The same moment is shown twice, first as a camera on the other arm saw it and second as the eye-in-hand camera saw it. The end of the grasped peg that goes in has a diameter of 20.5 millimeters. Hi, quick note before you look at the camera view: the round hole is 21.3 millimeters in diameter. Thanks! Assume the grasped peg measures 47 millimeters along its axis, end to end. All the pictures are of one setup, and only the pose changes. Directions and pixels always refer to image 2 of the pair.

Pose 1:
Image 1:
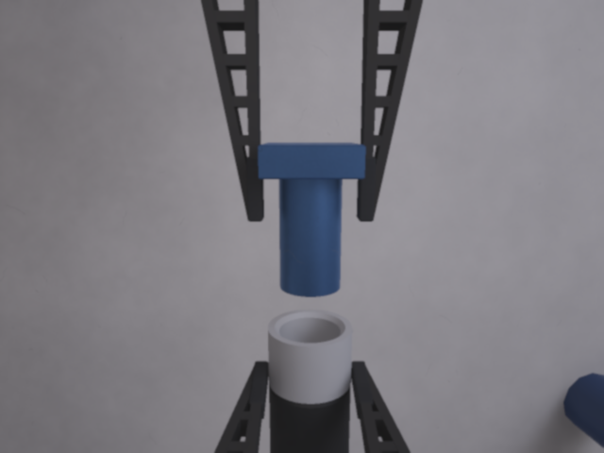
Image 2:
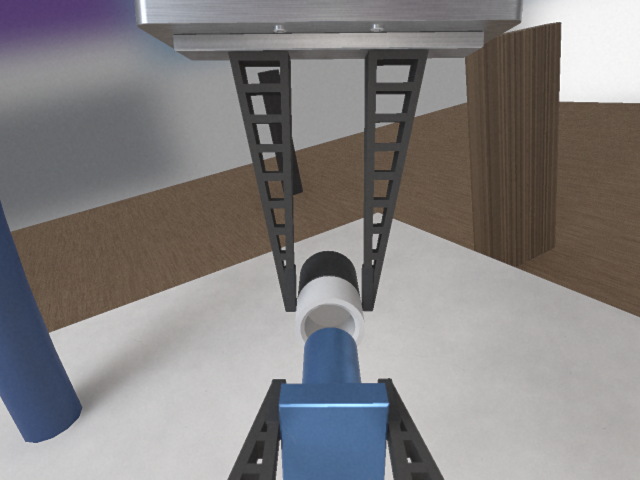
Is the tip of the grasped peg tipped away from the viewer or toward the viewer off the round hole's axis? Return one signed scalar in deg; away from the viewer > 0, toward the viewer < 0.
0

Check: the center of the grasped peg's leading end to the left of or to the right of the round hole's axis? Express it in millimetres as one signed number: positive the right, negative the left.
0.0
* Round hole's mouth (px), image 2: (329, 329)
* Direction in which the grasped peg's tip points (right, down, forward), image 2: [0.00, -0.36, 0.93]
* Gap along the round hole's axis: 14.7 mm

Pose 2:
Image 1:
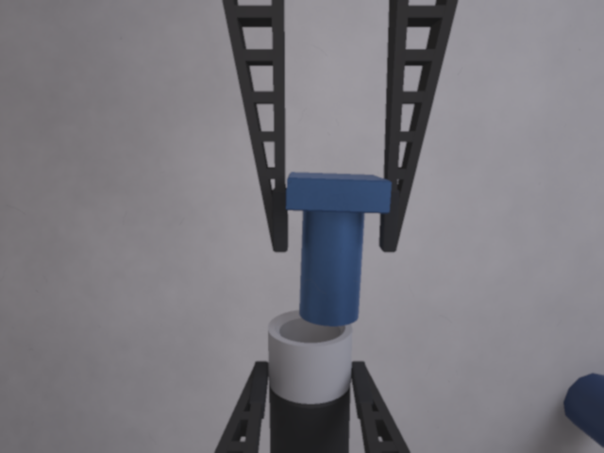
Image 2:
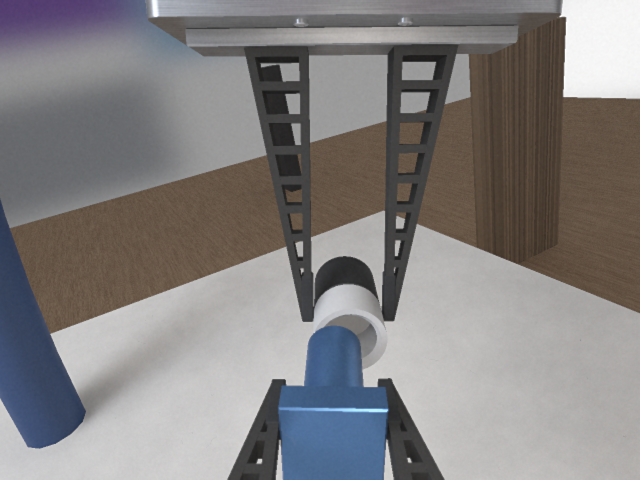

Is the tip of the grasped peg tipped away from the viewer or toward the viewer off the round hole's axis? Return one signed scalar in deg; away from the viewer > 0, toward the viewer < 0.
-2

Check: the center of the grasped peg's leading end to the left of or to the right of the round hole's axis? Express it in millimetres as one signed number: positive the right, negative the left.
-6.4
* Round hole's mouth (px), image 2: (350, 341)
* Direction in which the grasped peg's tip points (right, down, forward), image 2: [0.04, -0.40, 0.91]
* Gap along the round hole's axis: 4.5 mm
